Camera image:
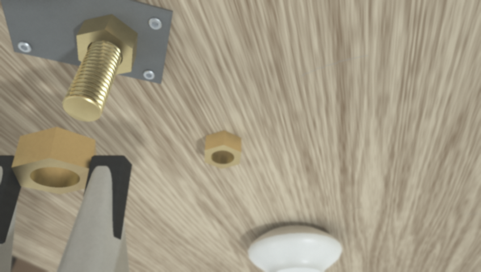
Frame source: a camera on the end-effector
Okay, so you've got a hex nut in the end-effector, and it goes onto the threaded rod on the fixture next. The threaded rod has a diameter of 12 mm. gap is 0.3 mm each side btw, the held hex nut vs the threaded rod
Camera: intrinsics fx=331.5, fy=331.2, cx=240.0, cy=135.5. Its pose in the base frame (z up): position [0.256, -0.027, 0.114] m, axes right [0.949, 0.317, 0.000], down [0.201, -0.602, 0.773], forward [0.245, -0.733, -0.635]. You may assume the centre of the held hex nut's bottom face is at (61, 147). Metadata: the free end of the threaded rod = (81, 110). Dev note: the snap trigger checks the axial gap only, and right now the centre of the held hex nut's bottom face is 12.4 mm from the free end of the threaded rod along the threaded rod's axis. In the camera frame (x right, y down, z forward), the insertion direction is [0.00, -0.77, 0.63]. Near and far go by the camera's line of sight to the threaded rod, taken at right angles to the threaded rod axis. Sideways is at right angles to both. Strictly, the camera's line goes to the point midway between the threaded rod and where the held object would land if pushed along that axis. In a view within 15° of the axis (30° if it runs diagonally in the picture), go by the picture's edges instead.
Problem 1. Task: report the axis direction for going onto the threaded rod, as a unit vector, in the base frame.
[0.00, 0.00, -1.00]

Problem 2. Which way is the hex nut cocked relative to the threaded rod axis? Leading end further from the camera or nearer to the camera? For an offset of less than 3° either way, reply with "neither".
neither

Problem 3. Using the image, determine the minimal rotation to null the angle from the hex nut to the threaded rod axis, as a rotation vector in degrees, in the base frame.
[-3, -9, 0]

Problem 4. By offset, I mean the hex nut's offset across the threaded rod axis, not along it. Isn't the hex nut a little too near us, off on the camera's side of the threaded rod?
No

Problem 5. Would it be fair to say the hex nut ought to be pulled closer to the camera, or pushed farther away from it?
pulled

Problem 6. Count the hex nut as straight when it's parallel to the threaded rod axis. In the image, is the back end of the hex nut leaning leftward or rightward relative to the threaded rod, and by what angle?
Rightward, 10°

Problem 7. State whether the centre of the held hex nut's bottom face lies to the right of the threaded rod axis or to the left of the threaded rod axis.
left

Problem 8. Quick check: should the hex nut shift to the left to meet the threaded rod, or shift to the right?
It should shift to the right.

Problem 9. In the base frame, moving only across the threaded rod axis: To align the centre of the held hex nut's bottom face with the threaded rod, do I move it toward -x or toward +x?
+x

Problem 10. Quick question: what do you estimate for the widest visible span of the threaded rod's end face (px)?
40 px

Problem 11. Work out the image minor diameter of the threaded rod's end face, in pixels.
23 px

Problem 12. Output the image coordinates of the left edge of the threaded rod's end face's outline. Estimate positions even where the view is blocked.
(62, 102)

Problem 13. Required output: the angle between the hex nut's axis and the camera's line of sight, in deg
59°

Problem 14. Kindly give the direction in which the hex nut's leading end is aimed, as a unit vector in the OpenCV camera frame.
[-0.13, -0.83, 0.55]

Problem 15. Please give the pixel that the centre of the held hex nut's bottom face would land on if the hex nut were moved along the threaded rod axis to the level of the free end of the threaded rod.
(74, 117)

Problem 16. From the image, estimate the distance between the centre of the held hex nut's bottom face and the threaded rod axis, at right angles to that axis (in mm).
4.9 mm
